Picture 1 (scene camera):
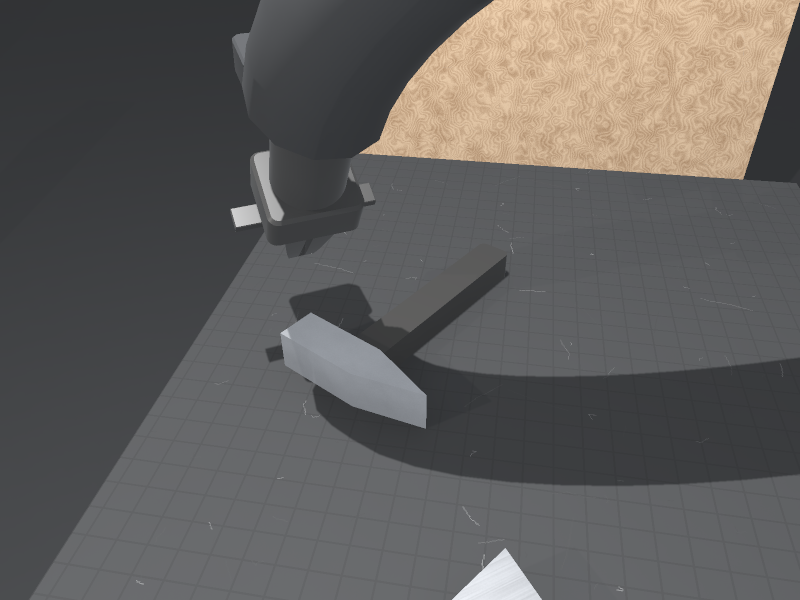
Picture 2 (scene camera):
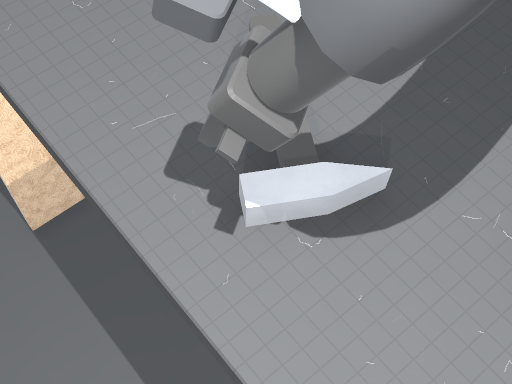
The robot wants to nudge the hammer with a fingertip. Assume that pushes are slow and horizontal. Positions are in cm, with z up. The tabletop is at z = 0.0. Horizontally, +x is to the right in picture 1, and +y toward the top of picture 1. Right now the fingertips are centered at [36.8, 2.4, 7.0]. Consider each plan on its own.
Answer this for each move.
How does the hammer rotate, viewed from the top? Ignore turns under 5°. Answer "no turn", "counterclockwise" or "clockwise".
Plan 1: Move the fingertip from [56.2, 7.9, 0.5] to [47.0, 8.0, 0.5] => counterclockwise
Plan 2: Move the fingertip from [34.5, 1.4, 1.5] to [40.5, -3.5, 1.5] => no turn
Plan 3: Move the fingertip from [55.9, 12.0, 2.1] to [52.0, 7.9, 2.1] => no turn
